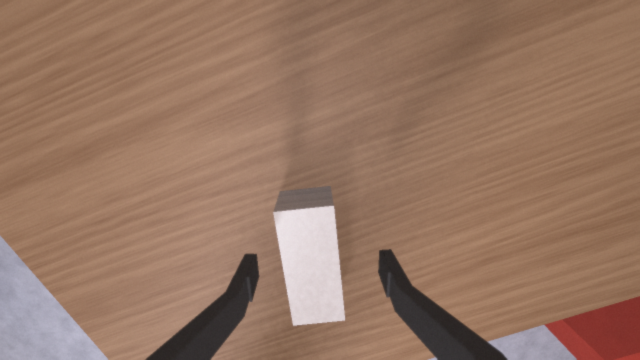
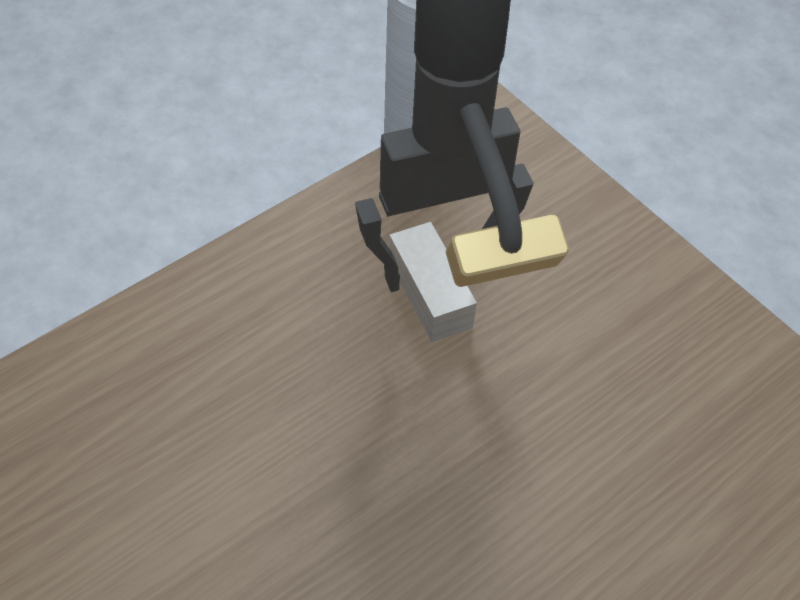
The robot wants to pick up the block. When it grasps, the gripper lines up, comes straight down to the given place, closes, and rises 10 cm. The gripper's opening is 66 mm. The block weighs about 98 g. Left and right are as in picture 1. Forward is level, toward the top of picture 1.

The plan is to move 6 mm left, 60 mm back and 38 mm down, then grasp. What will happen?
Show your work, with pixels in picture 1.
Open fingertips: (265, 303) and (354, 300)
Their height above the table: 19 mm
Way in: clear.
The fingers overlap it by 16 mm from their tips.
Width at the pads: 36 mm
Once gripped, the pads press on it head-on.
Weight: about 98 g
Center of mass: (312, 255), 40 mm horizontally from the middle of where it's gripped
The pads can hold that.
Answer: It's held firmly, and lifts cleanly.
